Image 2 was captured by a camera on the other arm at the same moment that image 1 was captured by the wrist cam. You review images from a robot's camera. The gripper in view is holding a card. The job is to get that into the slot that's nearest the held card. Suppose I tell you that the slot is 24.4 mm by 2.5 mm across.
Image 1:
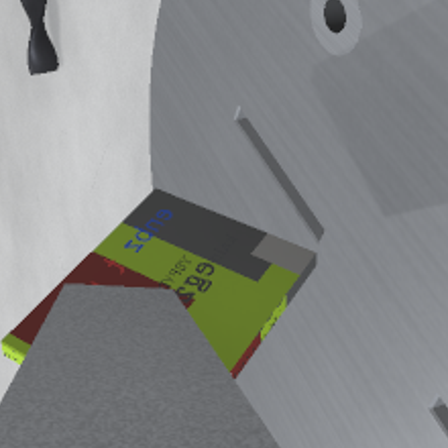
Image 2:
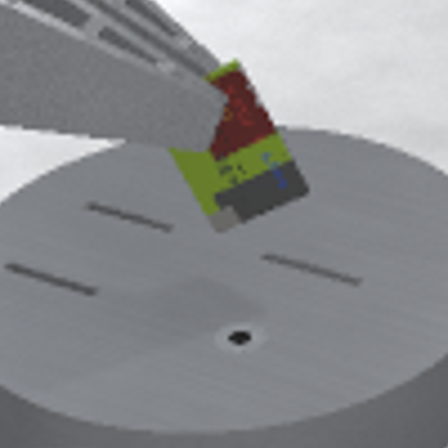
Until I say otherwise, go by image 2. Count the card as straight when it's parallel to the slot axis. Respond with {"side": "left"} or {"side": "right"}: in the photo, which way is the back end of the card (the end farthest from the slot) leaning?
{"side": "left"}
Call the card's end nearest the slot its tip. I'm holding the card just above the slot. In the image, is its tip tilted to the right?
Yes
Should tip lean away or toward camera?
away
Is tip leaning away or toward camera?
toward
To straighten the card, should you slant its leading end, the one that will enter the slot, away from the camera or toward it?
away
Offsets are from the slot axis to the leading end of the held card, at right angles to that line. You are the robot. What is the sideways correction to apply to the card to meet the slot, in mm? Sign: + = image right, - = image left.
+9.6 mm
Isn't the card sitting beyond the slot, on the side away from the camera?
Yes
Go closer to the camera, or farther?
Closer.
